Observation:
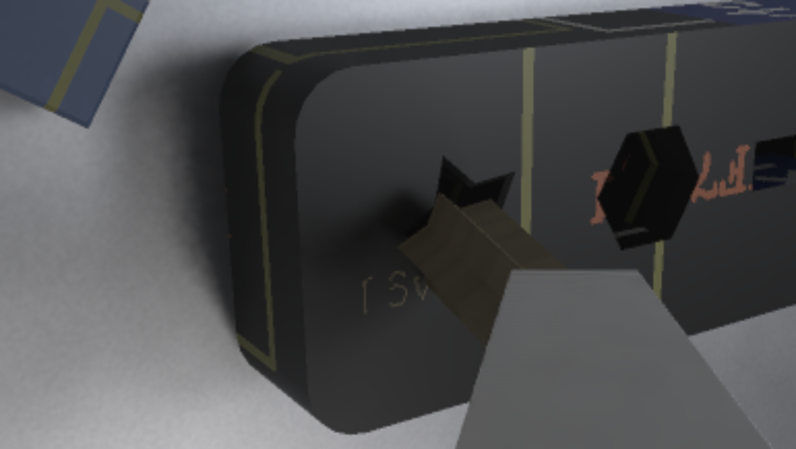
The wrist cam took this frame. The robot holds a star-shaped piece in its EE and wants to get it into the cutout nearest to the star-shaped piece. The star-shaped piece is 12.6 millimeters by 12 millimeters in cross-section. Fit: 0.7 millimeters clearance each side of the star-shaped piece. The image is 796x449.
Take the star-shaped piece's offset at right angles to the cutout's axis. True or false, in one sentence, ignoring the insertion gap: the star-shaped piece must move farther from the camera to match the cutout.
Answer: True, it must move farther from the camera.
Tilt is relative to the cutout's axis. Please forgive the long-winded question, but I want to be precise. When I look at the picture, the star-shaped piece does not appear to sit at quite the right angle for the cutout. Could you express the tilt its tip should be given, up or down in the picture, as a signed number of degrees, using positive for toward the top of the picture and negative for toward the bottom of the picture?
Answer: -14°
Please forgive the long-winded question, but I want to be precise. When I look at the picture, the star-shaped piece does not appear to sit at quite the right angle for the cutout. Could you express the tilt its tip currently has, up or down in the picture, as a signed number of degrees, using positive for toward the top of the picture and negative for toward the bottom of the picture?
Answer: +14°
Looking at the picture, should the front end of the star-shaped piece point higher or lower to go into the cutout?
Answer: lower
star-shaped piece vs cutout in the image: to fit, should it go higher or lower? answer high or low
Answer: high
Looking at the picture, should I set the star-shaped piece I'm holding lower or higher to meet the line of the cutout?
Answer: higher
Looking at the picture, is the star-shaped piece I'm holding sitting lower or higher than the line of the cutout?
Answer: lower
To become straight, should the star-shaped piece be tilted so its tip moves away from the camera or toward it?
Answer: It should be tilted so its tip moves away from the camera.
